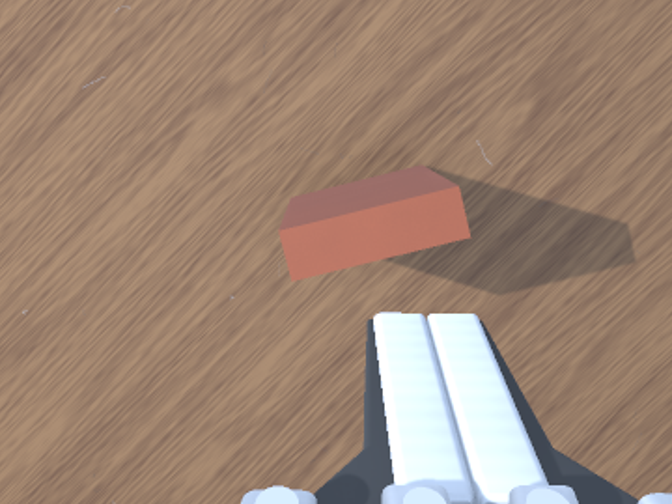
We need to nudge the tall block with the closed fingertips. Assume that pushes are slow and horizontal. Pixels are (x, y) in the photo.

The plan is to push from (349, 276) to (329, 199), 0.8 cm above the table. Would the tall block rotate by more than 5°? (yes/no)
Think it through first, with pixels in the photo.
In the photo, it goes mostly up.
The center of mass is at (366, 214). Projected to the push's height, it's at (362, 202).
The push's line passes left of the center of mass.
Pushing up, left of the center of mass, turns it clockwise.
Answer: yes
